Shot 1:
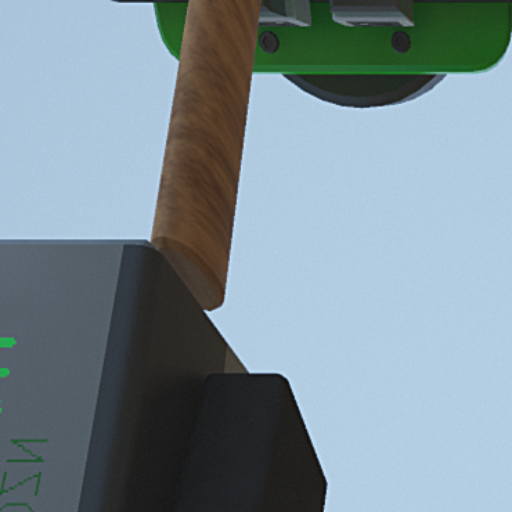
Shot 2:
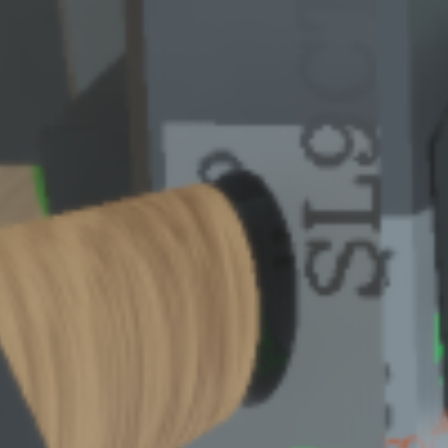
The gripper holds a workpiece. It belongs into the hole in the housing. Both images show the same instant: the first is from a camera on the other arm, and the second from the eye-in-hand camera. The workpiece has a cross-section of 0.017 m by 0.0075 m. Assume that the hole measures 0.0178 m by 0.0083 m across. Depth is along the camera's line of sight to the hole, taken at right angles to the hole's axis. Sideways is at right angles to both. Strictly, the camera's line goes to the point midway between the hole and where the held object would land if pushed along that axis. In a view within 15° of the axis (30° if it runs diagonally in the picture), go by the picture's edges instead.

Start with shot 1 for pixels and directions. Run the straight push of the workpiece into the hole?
Yes. It's lined up and straight, so guide it straight in.
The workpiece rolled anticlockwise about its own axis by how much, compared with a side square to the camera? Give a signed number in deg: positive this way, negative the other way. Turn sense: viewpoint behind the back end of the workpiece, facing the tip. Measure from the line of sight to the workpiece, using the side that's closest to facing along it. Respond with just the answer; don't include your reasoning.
-26
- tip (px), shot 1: (188, 281)
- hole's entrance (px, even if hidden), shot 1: (178, 349)
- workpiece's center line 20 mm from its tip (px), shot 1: (205, 159)
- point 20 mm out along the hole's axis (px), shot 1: (196, 220)
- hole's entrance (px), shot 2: (243, 289)
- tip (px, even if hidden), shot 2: (207, 304)
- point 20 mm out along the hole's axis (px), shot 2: (169, 320)
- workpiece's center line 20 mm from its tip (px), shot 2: (125, 339)
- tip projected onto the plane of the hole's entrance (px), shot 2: (243, 289)
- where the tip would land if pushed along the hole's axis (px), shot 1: (178, 349)
